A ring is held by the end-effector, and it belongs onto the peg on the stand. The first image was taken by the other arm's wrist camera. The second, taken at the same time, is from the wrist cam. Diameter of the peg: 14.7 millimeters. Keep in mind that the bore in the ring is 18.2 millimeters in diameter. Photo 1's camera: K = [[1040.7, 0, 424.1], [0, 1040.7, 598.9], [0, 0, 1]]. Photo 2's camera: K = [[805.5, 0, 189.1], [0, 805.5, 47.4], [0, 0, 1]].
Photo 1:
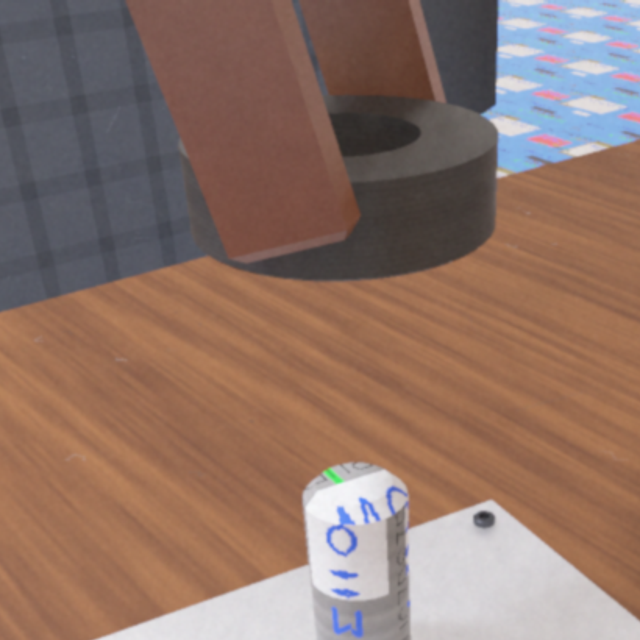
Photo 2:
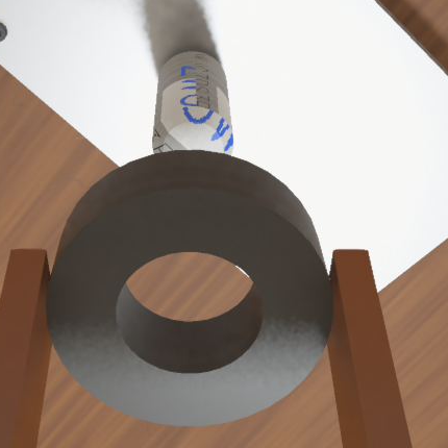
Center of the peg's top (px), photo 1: x=354, y=482
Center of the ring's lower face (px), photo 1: x=345, y=224
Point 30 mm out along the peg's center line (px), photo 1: x=341, y=270
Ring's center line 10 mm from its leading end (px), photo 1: x=339, y=134
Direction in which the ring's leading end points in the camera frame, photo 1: [0.01, 0.78, 0.62]
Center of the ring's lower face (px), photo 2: x=189, y=265
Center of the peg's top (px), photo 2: x=192, y=148
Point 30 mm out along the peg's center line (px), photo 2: x=193, y=246
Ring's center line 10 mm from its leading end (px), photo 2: x=189, y=314
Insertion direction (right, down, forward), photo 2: [0.00, -0.34, 0.94]
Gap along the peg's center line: 35.3 mm
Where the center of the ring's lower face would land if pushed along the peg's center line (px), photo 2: x=189, y=146
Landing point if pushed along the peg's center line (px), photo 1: x=359, y=481
